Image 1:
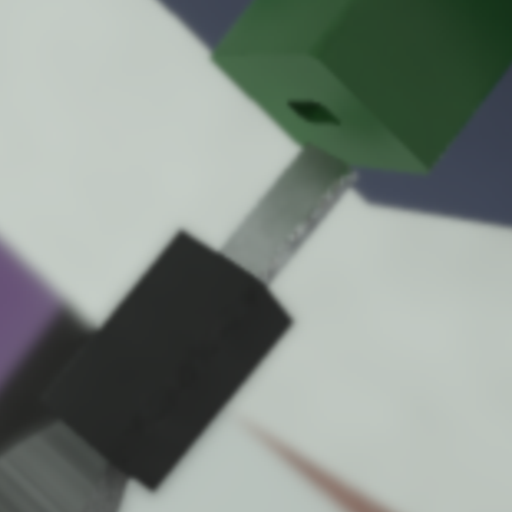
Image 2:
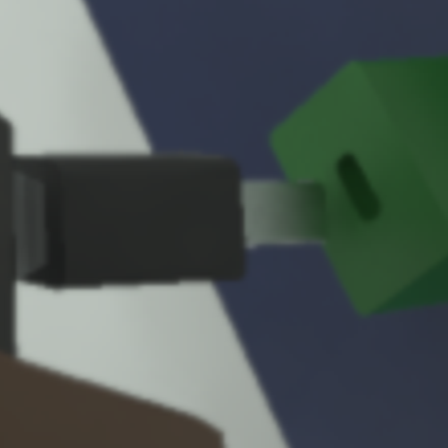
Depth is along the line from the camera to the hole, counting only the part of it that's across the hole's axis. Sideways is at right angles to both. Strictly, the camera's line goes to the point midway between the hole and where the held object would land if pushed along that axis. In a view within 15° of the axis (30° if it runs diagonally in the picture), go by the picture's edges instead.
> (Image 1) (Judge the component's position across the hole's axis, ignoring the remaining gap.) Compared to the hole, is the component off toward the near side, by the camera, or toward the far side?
Toward the far side, 1.5 mm.
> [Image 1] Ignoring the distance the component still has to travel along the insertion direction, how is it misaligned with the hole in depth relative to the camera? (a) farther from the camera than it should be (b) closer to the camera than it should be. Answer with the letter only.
a
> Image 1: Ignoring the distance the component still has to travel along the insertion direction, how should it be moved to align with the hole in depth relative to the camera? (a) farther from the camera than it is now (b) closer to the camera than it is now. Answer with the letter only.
b
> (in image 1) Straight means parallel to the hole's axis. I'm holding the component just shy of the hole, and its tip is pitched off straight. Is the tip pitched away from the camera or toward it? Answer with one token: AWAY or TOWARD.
TOWARD
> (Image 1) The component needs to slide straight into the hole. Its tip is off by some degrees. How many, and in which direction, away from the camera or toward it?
4 degrees, toward the camera.
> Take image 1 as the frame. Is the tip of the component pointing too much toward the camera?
Yes
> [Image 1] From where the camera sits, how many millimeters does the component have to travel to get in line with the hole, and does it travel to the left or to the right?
3.2 mm, to the left
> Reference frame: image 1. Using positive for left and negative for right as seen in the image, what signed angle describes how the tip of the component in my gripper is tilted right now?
-2°
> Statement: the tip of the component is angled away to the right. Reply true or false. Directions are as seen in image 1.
true
